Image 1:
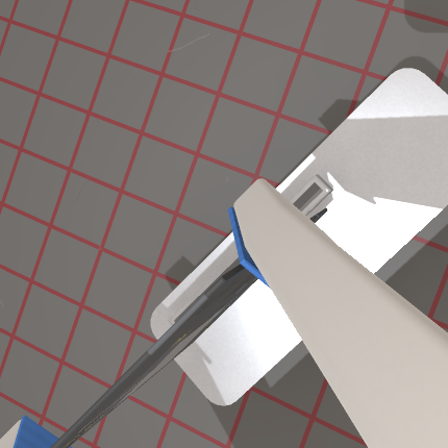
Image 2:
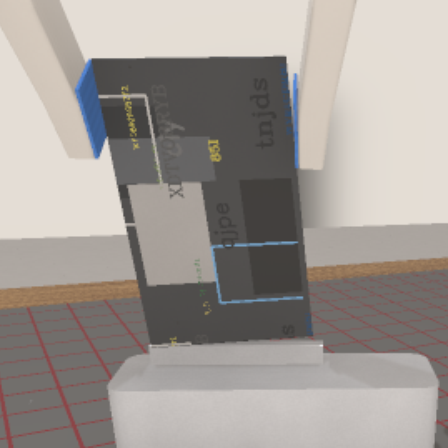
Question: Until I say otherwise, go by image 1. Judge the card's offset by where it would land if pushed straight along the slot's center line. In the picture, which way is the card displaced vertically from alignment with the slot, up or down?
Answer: Down

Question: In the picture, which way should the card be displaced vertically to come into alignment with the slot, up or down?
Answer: Up

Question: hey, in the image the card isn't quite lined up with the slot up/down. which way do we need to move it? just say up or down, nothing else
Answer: up

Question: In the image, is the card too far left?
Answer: No

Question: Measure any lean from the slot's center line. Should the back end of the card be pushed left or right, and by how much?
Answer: Right, 3°

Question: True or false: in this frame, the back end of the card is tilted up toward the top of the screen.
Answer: False

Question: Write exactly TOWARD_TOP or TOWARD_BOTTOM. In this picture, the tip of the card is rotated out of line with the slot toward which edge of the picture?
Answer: TOWARD_TOP

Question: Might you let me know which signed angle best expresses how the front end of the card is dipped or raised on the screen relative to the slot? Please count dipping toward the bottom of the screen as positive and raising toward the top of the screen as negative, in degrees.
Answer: -3°
